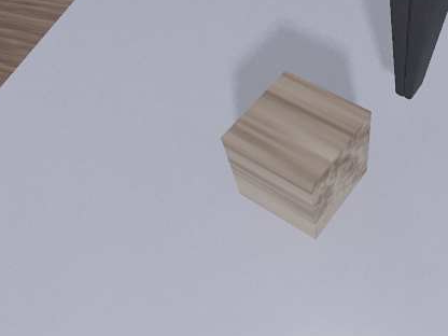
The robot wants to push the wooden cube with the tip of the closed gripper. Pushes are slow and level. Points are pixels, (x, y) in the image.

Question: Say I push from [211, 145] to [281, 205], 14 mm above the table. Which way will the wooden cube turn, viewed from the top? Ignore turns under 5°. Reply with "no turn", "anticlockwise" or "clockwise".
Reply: anticlockwise
